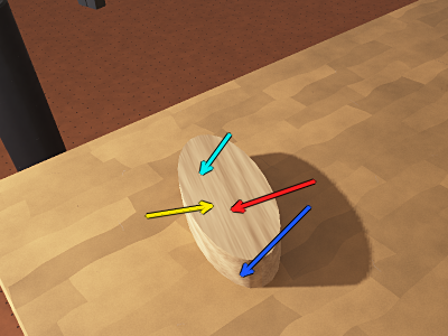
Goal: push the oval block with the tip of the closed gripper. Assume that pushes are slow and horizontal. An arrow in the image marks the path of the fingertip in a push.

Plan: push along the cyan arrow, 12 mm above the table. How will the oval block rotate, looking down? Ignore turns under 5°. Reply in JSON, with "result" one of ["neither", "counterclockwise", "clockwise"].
{"result": "counterclockwise"}
